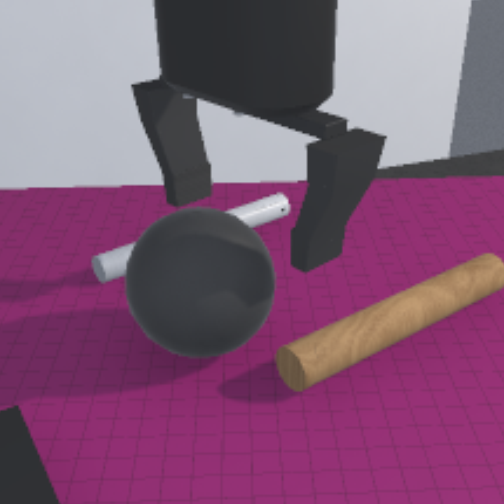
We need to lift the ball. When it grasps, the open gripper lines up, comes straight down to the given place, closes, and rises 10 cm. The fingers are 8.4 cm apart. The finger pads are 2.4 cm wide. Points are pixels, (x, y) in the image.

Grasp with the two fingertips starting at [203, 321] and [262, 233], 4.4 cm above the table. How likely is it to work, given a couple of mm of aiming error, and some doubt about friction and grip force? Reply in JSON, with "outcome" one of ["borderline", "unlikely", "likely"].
{"outcome": "likely"}
